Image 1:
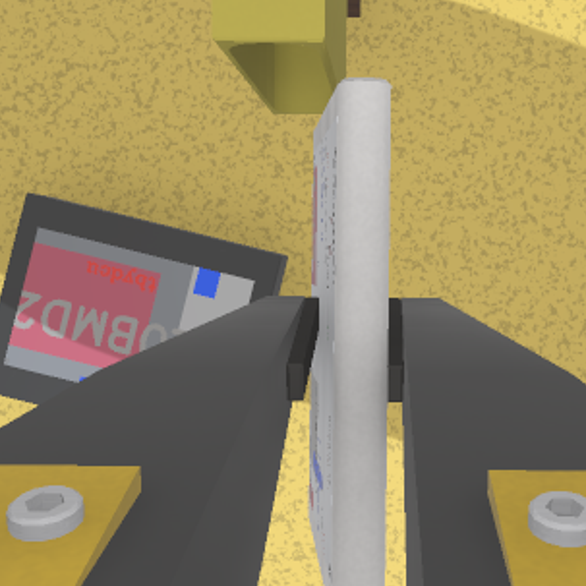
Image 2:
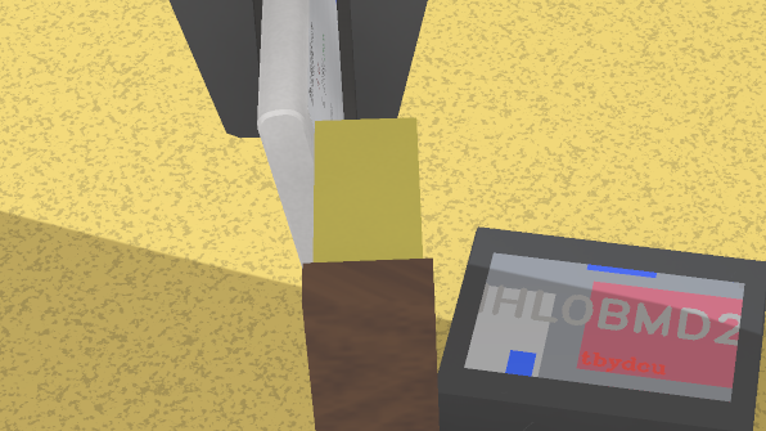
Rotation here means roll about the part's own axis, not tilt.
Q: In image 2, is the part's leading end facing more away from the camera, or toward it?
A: toward
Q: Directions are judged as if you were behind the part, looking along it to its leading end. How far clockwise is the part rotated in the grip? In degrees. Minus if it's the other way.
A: 9
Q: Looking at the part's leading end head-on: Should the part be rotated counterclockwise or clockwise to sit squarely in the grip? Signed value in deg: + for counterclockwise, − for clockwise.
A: -9
